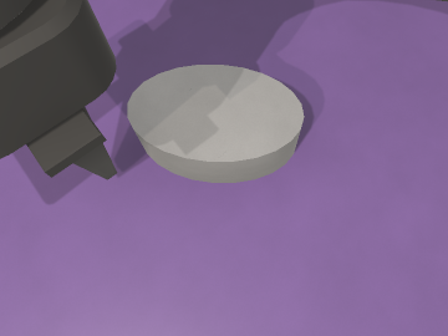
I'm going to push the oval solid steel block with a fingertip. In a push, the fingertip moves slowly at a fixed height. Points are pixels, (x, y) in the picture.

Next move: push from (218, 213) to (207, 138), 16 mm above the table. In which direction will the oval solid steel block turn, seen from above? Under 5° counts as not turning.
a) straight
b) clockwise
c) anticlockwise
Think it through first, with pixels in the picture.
In the picture, it goes mostly up.
The center of mass is at (216, 124).
The push's line passes left of the center of mass.
Pushing up, left of the center of mass, turns it clockwise.
Answer: b
